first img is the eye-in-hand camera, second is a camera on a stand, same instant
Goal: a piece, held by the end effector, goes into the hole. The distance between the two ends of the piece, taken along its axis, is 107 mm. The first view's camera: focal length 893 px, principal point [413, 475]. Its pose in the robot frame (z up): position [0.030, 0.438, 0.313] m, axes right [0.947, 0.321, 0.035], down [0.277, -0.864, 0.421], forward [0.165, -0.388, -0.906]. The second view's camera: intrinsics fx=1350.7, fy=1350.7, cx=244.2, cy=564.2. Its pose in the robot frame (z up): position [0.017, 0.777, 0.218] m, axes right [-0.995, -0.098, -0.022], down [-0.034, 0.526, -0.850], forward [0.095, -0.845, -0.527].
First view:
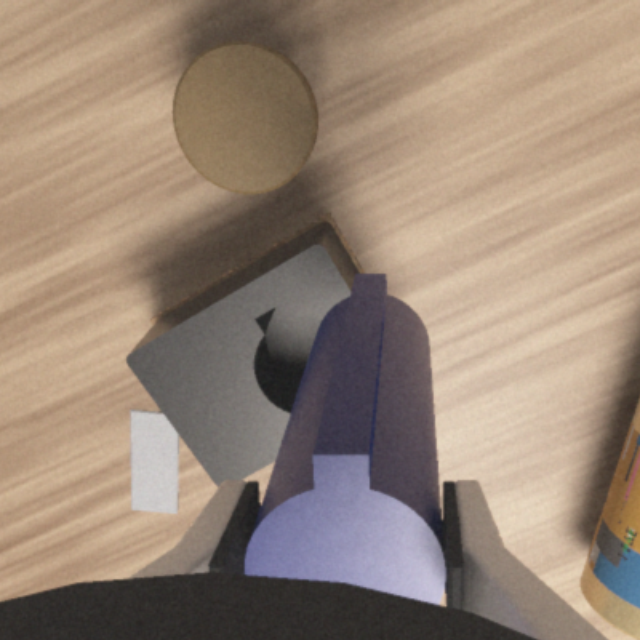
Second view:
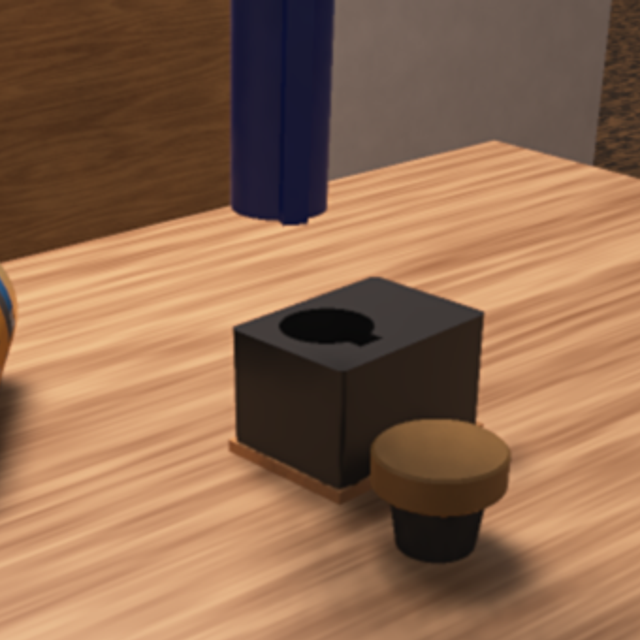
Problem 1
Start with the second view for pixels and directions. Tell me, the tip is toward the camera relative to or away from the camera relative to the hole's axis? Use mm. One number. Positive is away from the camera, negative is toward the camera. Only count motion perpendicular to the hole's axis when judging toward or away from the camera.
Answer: -25.1
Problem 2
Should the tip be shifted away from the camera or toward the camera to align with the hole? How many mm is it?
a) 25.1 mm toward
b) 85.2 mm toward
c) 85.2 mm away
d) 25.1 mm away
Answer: d
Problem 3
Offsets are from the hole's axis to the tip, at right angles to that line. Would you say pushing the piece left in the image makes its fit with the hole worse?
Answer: Yes
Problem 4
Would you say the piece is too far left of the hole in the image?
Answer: Yes
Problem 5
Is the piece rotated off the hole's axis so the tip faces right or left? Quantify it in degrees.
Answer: left, 2°
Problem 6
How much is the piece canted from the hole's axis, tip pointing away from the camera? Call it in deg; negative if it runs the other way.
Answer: -1
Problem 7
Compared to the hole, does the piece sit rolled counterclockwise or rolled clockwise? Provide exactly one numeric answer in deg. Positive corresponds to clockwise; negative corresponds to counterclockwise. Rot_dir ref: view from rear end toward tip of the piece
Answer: 29
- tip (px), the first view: [372, 349]
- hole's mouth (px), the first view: [306, 367]
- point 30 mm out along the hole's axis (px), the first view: [298, 401]
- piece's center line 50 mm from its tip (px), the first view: [363, 425]
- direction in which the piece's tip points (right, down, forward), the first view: [0.00, -0.43, 0.90]
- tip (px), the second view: [279, 207]
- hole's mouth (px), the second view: [326, 325]
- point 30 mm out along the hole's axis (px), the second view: [327, 238]
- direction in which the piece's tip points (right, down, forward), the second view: [-0.01, 0.86, 0.51]
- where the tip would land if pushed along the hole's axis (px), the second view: [280, 355]
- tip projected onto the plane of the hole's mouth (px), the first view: [373, 302]
